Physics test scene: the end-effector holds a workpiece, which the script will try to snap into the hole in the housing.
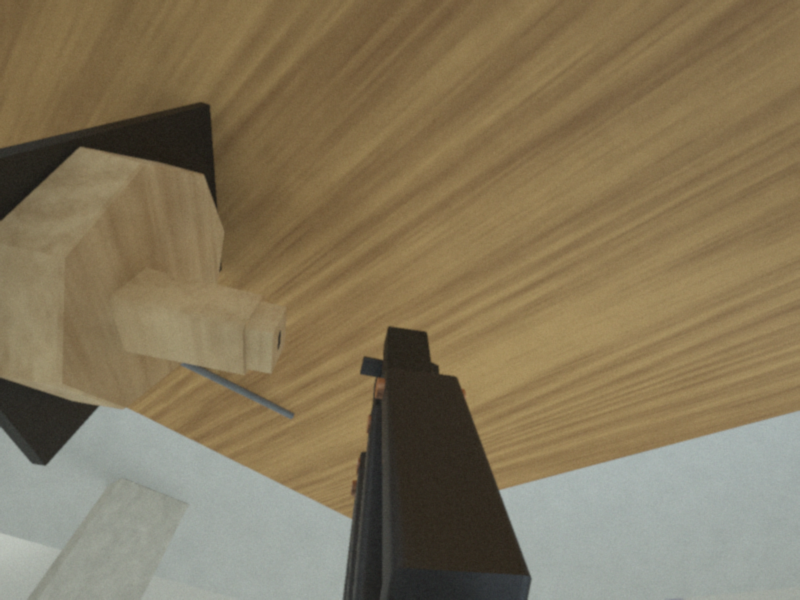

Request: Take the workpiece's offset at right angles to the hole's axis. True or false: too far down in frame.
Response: True
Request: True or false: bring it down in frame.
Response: False
